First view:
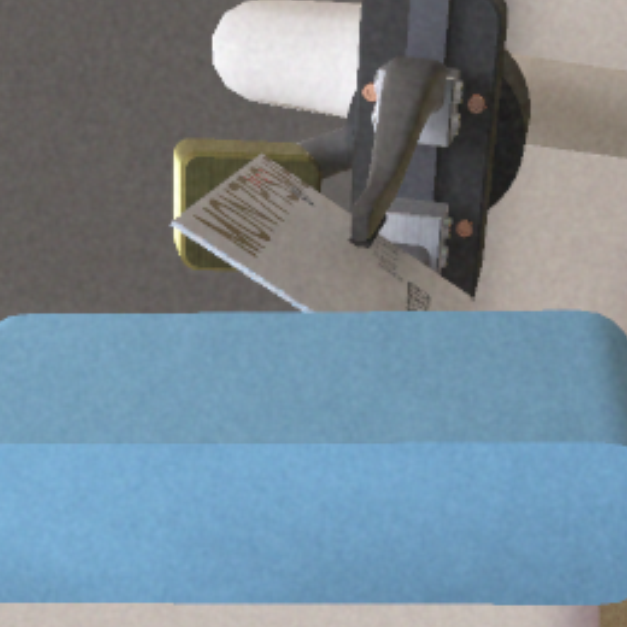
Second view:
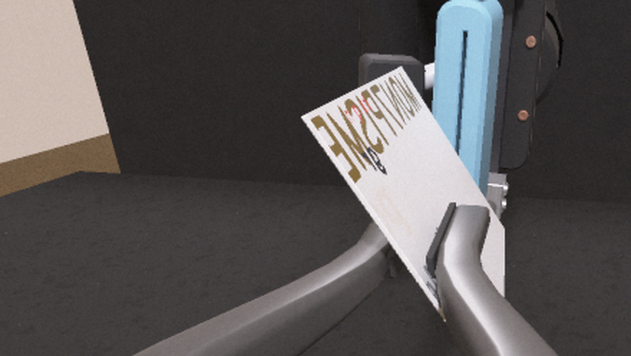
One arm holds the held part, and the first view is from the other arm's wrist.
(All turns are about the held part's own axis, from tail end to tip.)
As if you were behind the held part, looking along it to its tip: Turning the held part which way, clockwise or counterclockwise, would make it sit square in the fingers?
clockwise

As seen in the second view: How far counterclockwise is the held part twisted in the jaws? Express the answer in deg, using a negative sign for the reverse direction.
30

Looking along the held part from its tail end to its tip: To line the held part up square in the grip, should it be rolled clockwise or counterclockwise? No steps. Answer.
clockwise
